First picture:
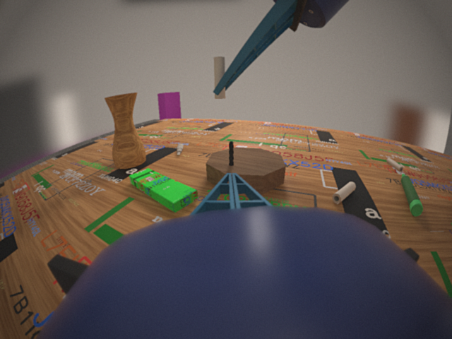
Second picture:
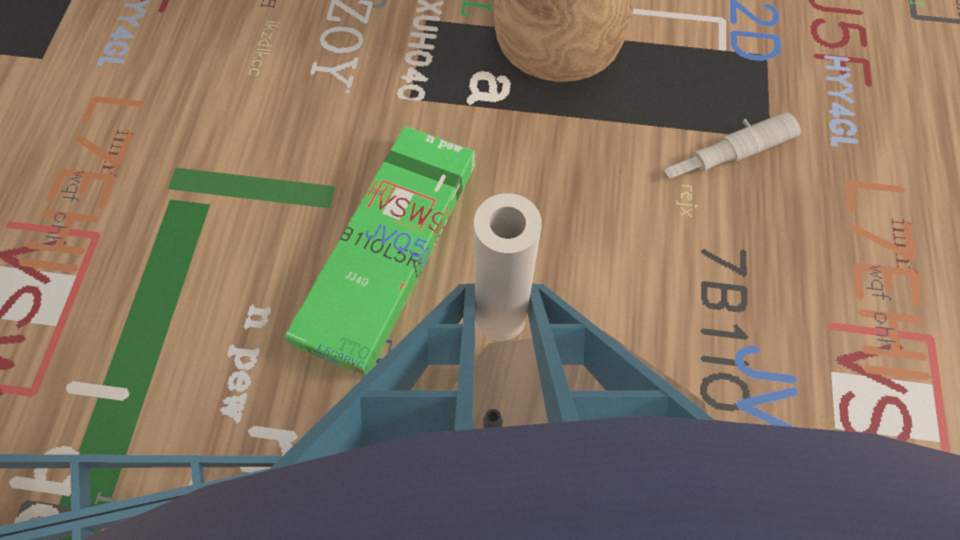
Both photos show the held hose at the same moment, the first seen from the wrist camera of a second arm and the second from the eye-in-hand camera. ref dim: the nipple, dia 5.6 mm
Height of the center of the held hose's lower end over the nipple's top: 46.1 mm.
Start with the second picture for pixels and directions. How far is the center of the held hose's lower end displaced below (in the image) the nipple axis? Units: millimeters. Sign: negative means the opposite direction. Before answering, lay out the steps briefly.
Lower end at (500, 317), nipple at (493, 416)
Gap along the axis ≈ 46.1 mm
Pushed straight on, it lands at (496, 376)
Its miss has a component of 40.6 px up in the image
Scale that way ≈ 3.57 px/mm
Offset = 40.6 / 3.57 = 11.4 mm
=> -11.4
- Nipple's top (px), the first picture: (231, 141)
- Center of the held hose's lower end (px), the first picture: (220, 98)
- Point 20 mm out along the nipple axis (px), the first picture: (231, 123)
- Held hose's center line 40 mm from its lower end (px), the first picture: (219, 61)
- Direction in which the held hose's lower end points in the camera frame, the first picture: [0.02, 0.92, 0.40]
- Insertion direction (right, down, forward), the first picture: [0.02, 0.92, 0.40]
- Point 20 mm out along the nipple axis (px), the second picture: (494, 398)
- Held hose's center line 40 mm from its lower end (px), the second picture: (506, 233)
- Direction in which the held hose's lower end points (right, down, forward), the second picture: [0.00, 0.42, 0.91]
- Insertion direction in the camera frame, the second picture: [0.00, 0.42, 0.91]
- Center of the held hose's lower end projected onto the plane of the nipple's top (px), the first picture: (221, 141)
